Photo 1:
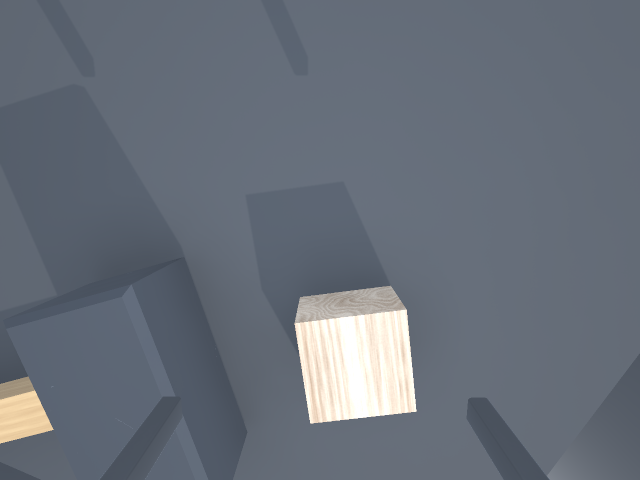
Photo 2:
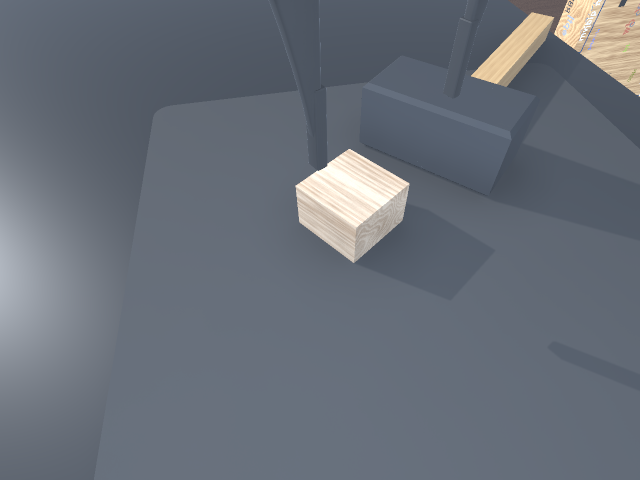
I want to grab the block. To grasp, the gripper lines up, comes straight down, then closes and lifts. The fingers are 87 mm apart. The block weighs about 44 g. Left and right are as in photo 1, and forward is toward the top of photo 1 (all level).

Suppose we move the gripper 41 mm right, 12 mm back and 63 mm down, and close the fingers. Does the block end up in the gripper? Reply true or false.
false

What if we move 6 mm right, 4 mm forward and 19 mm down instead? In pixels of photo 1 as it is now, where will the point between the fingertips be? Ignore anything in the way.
[340, 362]

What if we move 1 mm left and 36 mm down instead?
[320, 349]

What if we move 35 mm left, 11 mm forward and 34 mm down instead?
[237, 325]

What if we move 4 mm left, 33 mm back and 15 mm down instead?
[312, 459]

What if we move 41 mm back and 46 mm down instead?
[323, 420]
